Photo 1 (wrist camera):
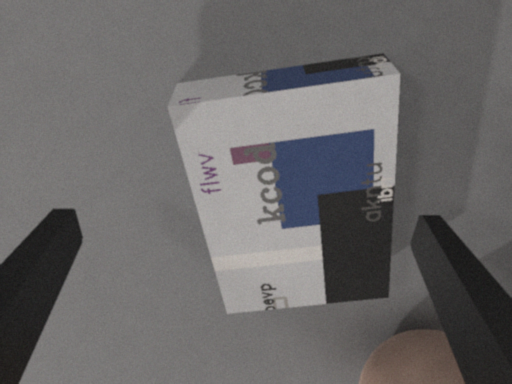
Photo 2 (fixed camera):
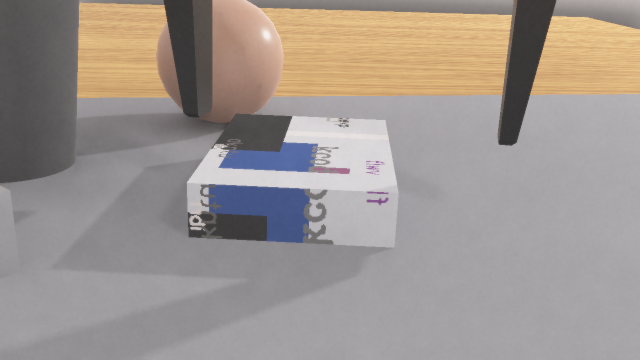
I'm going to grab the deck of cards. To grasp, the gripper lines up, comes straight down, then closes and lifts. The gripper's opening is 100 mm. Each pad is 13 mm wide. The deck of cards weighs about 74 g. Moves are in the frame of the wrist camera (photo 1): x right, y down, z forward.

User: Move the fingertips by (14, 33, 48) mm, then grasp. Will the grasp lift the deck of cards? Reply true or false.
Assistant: false
